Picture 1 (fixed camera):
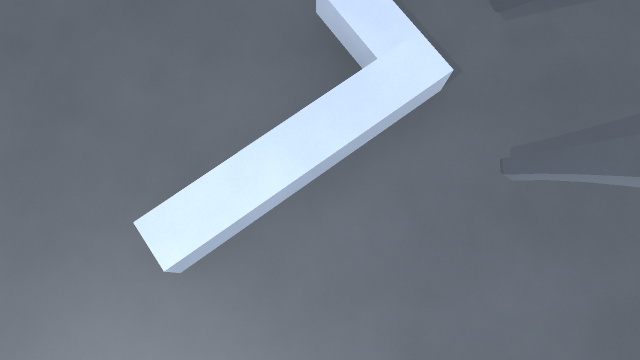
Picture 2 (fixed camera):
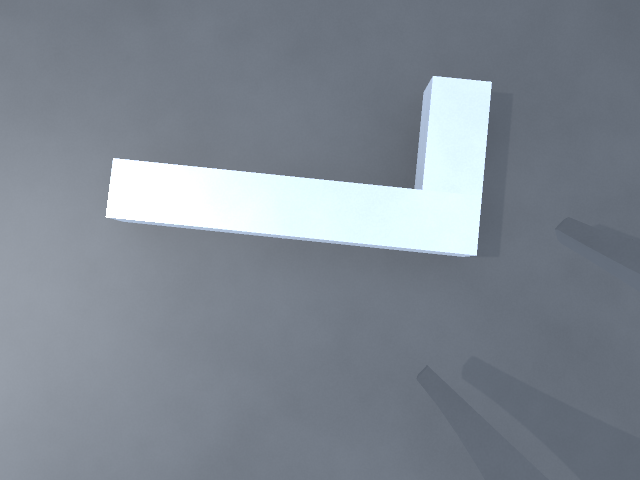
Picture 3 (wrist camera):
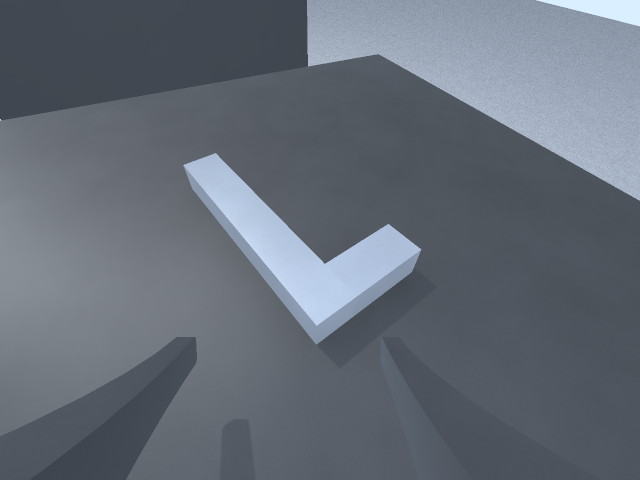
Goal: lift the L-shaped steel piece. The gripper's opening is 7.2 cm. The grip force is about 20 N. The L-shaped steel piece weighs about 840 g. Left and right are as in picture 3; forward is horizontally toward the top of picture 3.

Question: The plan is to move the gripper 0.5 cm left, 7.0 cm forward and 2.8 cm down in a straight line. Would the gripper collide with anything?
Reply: Yes
